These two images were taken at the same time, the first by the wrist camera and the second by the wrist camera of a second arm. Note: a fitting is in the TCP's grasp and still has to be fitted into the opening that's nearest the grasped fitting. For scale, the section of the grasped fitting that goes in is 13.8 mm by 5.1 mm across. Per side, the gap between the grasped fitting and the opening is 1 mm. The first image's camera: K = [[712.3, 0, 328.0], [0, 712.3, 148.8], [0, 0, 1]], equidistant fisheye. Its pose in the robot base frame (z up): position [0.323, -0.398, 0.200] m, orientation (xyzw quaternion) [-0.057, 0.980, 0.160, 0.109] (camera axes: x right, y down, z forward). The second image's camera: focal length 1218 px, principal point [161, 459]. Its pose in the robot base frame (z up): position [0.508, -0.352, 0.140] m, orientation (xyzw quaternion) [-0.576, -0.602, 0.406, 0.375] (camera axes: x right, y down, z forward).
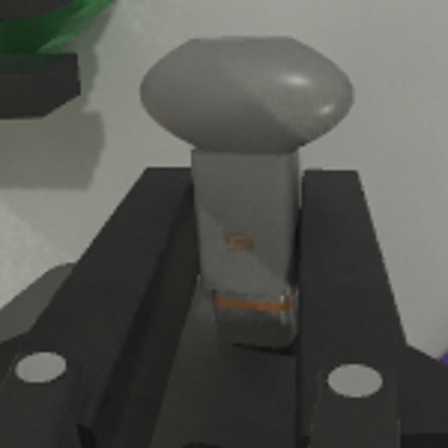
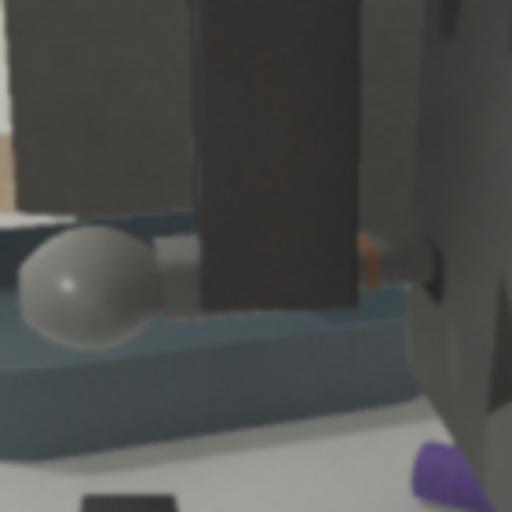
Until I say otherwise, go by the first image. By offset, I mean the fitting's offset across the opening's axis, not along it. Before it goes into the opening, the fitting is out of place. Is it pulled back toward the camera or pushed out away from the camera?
Pulled back
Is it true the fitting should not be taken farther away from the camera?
No
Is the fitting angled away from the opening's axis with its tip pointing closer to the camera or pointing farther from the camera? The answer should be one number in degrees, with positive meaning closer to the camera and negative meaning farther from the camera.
5
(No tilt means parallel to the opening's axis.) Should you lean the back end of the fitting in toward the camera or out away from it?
toward
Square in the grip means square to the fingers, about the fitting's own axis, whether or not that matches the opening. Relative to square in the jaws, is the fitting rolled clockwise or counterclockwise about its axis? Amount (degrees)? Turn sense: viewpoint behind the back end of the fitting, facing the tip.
clockwise, 13 deg
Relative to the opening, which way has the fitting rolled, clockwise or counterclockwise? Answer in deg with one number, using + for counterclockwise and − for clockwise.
2
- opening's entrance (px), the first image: [273, 341]
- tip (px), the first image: [255, 338]
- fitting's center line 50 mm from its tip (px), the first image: [240, 41]
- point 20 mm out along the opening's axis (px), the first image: [271, 239]
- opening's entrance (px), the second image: [431, 269]
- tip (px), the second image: [420, 254]
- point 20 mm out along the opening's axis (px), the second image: [277, 272]
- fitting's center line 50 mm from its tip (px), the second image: [29, 291]
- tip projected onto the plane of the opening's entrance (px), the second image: [436, 254]
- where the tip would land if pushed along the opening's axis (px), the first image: [255, 347]
